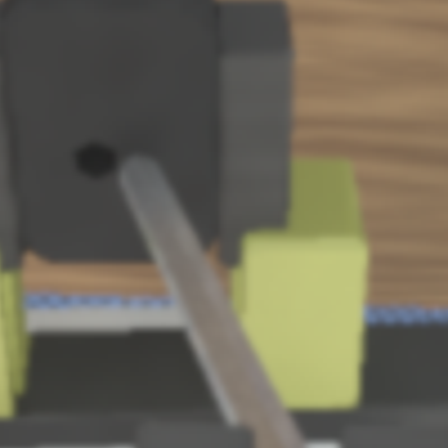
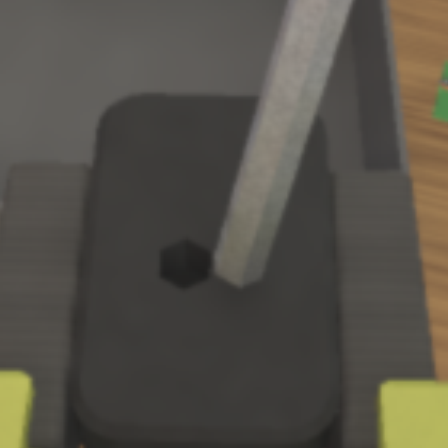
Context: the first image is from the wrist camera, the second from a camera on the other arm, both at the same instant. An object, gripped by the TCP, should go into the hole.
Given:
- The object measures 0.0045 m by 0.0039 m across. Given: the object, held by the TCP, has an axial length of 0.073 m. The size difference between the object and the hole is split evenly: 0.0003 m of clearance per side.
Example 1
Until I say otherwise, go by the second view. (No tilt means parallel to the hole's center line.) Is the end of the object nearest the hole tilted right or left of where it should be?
left
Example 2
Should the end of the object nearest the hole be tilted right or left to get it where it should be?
right
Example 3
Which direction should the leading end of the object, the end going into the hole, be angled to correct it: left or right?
right
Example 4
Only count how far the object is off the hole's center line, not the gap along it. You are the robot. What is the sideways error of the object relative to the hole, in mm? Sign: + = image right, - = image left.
+4.5 mm
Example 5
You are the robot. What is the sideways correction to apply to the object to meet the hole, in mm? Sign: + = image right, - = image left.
-4.5 mm
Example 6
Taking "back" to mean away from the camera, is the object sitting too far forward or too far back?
too far forward
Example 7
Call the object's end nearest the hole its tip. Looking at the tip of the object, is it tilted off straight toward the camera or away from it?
Toward
